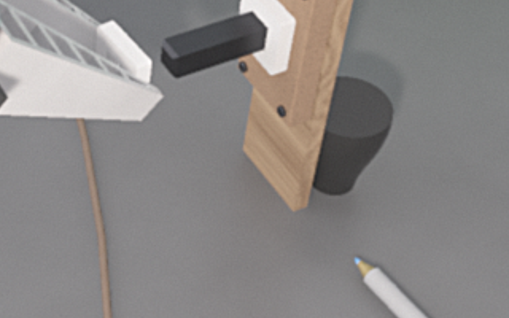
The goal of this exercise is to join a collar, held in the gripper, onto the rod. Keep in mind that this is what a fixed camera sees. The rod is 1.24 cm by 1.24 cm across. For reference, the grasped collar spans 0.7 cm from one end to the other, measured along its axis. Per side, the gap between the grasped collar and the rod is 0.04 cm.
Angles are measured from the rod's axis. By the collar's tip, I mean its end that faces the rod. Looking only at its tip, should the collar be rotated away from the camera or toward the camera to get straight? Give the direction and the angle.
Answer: Toward the camera, 4°
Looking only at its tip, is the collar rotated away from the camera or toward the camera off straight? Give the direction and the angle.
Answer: Away from the camera, 4°
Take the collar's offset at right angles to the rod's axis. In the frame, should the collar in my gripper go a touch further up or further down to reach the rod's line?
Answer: down
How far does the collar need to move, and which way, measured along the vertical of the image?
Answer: 2.5 mm toward the bottom
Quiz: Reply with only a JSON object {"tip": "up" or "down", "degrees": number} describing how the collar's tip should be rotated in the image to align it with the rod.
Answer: {"tip": "down", "degrees": 4}
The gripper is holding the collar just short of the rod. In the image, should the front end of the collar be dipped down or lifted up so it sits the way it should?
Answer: down
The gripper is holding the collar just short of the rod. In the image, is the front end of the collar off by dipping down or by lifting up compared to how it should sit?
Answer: up
